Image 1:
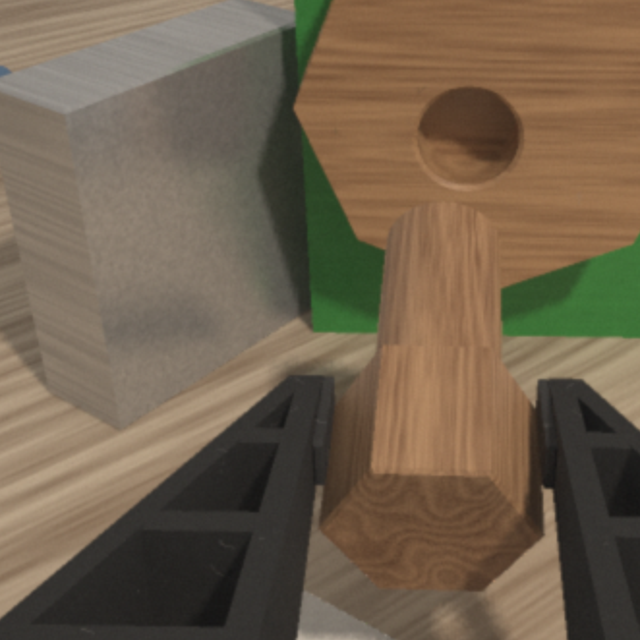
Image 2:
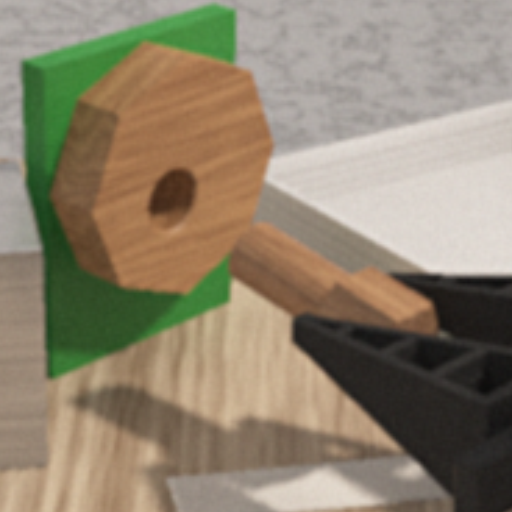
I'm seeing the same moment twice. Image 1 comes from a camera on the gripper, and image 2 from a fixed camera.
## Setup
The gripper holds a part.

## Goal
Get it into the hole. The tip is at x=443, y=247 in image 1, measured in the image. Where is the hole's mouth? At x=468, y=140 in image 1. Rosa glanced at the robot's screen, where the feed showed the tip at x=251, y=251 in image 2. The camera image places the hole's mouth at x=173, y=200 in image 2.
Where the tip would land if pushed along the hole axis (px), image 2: x=162, y=215
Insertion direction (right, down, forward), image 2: [-0.66, -0.30, 0.69]
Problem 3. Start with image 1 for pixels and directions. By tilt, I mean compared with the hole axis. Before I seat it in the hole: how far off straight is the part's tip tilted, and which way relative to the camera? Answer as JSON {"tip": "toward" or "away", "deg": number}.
{"tip": "toward", "deg": 10}
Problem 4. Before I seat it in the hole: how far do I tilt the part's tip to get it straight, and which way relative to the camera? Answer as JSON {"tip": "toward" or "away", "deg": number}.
{"tip": "away", "deg": 10}
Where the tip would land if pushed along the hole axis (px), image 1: x=444, y=156
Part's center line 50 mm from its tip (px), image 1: x=431, y=531
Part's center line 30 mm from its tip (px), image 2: x=340, y=308
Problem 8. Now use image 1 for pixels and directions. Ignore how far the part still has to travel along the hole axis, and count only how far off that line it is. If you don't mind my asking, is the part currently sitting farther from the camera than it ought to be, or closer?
farther
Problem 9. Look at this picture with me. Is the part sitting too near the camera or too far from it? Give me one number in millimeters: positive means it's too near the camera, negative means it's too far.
-2.8 mm
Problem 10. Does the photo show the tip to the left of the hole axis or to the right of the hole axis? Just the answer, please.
Left
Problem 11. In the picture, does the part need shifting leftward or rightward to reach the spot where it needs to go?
It needs shifting rightward.
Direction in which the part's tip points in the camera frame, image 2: [-0.64, -0.46, 0.62]
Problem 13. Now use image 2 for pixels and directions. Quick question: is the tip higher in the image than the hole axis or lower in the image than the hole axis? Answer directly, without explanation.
Lower
